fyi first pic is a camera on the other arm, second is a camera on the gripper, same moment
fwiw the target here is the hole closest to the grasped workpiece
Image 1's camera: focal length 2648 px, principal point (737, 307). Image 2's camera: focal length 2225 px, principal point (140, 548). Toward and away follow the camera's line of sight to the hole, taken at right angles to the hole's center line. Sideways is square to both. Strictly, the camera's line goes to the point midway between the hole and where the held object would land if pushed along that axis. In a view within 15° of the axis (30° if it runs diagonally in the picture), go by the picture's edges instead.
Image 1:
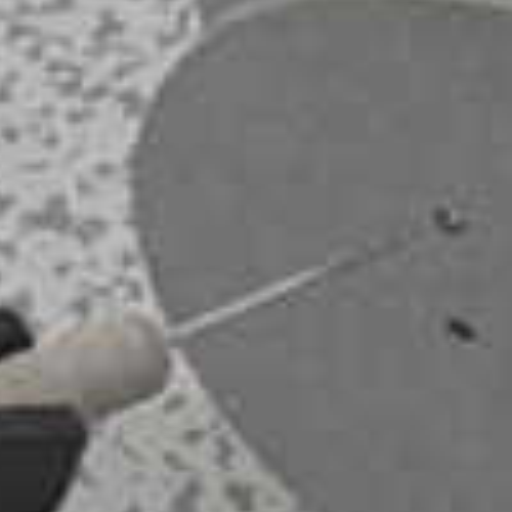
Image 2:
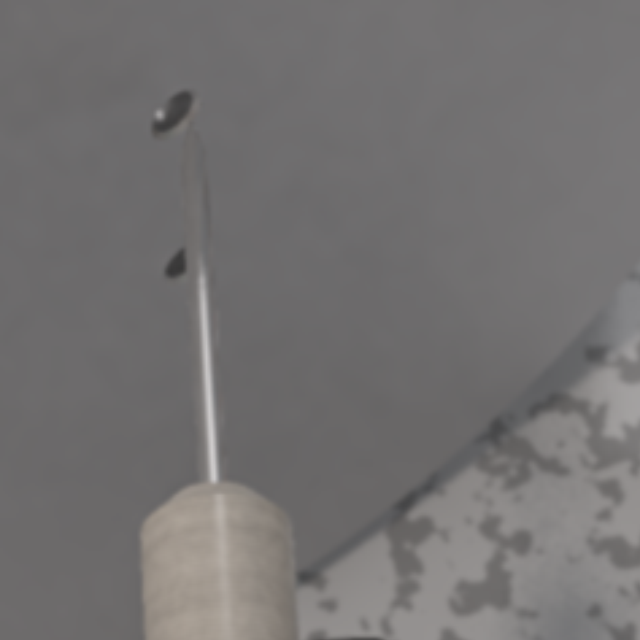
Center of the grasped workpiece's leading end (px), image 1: (428, 224)
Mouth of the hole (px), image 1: (448, 224)
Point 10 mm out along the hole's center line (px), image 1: (402, 289)
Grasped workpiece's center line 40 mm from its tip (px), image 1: (66, 385)
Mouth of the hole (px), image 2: (176, 115)
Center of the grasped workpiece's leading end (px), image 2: (191, 122)
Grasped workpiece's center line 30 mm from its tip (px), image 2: (214, 506)
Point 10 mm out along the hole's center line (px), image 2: (264, 204)
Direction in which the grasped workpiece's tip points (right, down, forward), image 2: [-0.04, -0.89, 0.46]
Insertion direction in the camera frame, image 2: [-0.59, -0.69, 0.42]
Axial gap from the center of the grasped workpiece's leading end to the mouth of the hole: 2.8 mm
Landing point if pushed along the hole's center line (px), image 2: (166, 97)
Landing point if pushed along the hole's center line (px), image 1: (441, 206)

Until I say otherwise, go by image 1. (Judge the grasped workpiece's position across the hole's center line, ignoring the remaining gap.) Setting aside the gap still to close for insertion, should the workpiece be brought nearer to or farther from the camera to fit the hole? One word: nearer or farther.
farther

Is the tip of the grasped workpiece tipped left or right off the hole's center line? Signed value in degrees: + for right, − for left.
29

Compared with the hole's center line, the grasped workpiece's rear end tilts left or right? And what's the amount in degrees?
Left, 29°

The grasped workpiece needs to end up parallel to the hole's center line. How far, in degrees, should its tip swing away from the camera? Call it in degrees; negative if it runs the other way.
18

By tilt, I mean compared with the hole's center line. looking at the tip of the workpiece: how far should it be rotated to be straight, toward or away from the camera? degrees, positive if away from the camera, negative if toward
+18°

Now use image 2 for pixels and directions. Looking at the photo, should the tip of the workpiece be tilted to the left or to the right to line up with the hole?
To the left.

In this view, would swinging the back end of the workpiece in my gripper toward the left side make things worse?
Yes
